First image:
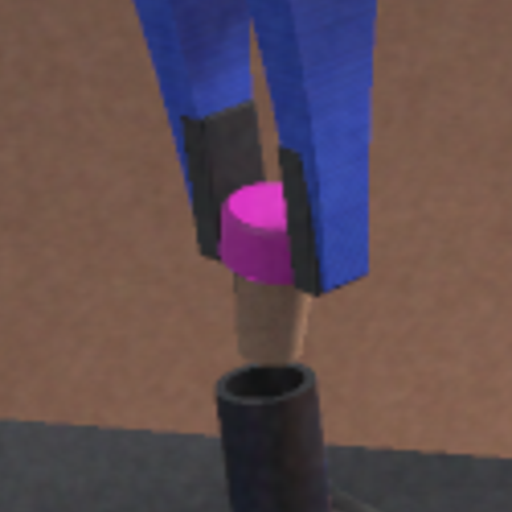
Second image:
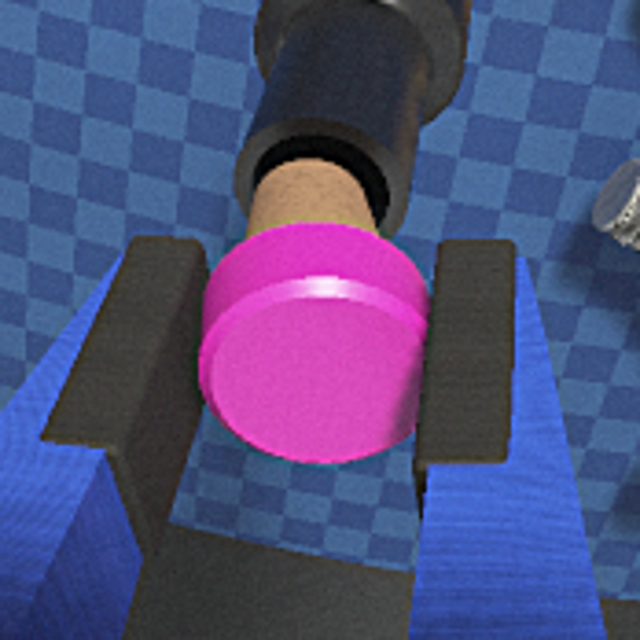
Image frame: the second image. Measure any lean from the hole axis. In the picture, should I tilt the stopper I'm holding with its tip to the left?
No
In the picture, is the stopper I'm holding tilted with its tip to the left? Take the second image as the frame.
Yes
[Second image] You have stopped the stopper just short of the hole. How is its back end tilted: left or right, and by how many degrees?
Right, 9.2°
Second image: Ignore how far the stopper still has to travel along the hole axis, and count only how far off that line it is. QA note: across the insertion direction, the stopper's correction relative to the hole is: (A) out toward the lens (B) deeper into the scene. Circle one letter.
B
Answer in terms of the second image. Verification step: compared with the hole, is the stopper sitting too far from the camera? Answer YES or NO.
NO
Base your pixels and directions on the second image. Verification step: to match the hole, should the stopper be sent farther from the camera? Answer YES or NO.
YES
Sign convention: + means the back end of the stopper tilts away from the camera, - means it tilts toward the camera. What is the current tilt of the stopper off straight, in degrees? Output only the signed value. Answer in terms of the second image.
-7.5
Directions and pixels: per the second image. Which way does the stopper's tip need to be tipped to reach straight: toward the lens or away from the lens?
Toward the lens, by 7.5°.
